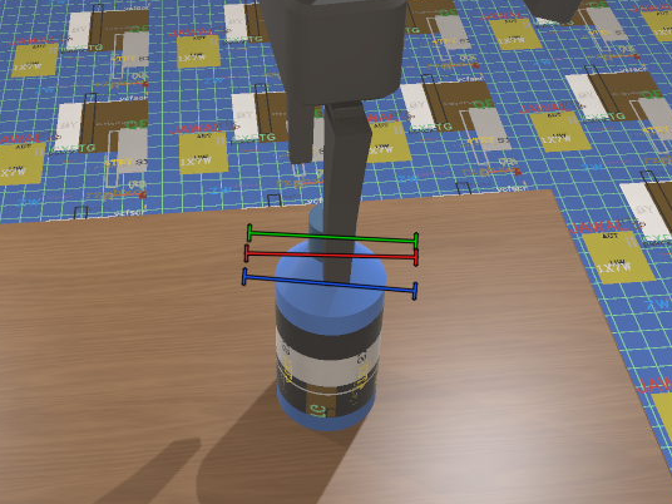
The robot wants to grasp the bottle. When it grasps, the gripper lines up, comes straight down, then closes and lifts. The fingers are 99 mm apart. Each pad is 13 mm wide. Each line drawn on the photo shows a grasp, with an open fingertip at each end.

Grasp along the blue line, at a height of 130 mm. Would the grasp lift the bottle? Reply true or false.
false
